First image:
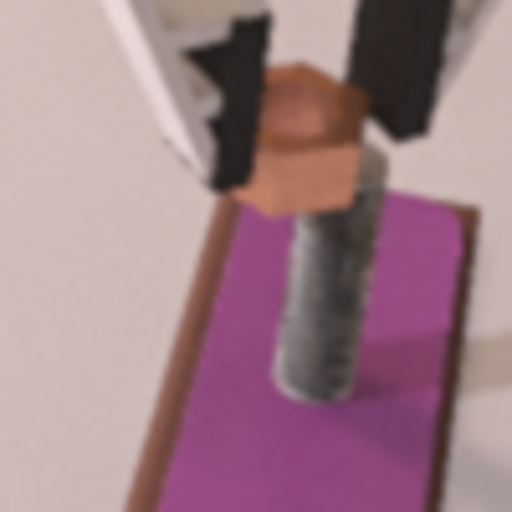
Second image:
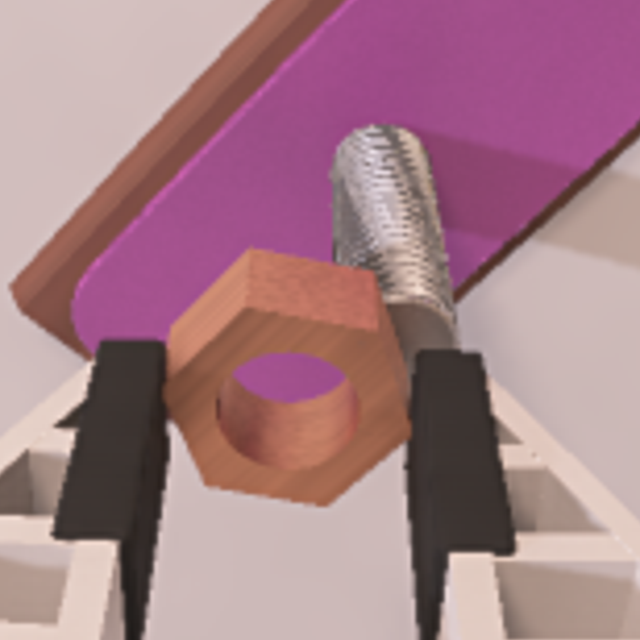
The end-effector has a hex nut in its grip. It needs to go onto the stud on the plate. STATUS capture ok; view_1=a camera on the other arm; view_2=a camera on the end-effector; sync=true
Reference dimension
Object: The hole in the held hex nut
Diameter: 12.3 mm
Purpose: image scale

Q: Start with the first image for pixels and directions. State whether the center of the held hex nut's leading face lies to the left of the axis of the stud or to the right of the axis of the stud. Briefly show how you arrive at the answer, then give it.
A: Leading end at (284, 169), stud at (348, 159)
Gap along the axis ≈ 0.9 mm
Pushed straight on, it lands at (283, 174)
Its miss has a component of 61.6 px to the left
Scale that way ≈ 7.46 px/mm
Offset = 61.6 / 7.46 = 8.3 mm
Answer: Left
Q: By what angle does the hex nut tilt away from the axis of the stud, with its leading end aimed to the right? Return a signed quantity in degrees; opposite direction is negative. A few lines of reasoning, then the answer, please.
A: Leading end at (284, 169)
10 mm back along its center line: (293, 108)
If it were straight, that would be at (292, 108)
The difference has a component of 0.5 px to the right
At about 7.68 px/mm, that's 0.5 / 7.68 = 0.1 mm
Its back end leans asin(0.1 / 10) = 1° that way, so its leading end points to the left
Answer: -1
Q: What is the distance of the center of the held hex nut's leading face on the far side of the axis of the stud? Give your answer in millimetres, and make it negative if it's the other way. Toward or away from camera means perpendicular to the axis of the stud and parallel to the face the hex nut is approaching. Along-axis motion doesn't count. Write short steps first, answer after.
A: The first image: leading end at (284, 169), stud at (348, 159)
The second image: leading end at (290, 347), stud at (397, 350)
Let g be the gap along the axis, d the offset away from the first image's camera, and s the offset to the right in the first image
s ≈ -8.3 mm
In the first image it looks -2.7 mm out along the axis: 0.81 g + 0.58 d + 0.01 s = -2.7
In the second image it looks -1.2 mm out along the axis: 0.54 g - 0.59 d + 0.6 s = -1.2
Solving: g = 0.8 mm, d = -5.7 mm
Answer: -5.7
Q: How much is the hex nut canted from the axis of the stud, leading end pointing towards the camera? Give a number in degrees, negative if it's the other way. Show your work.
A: If it were straight, the hex nut would be seen about 54° from end-on
It's seen about 53° from end-on
Its back end leans 54 - 53 = 1° nearer to the camera, so its leading end points further from the camera
Answer: -1
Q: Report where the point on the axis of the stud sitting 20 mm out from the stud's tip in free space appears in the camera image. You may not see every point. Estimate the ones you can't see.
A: (367, 35)
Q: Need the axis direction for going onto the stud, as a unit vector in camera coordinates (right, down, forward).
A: [-0.07, 0.79, 0.61]
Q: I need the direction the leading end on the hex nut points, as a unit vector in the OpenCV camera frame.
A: [-0.08, 0.79, 0.61]
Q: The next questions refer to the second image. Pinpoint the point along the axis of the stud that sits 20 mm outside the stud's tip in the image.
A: (409, 485)
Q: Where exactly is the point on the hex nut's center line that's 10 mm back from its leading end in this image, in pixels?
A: (288, 411)
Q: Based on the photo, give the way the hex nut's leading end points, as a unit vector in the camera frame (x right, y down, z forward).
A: [-0.01, -0.50, 0.86]
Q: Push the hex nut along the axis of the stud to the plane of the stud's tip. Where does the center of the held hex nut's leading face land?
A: (290, 342)
